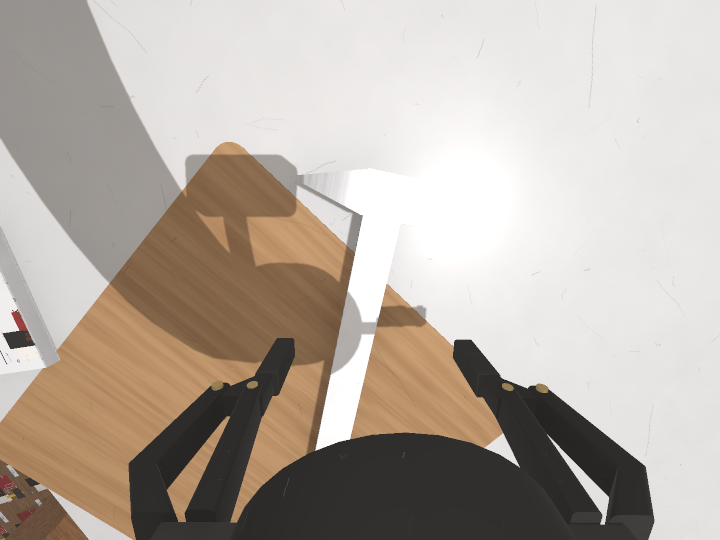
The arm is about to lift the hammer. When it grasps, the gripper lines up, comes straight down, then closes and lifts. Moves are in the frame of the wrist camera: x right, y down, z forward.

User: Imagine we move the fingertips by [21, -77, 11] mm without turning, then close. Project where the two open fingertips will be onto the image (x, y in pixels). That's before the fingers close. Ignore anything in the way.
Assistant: [331, 221] and [479, 223]

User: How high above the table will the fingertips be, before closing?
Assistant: 24 mm

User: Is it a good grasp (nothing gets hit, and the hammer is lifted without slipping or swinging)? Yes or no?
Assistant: No

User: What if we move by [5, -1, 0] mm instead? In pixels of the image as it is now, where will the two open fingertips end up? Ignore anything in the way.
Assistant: [303, 346] and [462, 348]

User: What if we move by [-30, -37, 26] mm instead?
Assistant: [260, 283] and [397, 284]

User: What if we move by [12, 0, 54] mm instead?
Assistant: [326, 328] and [446, 330]
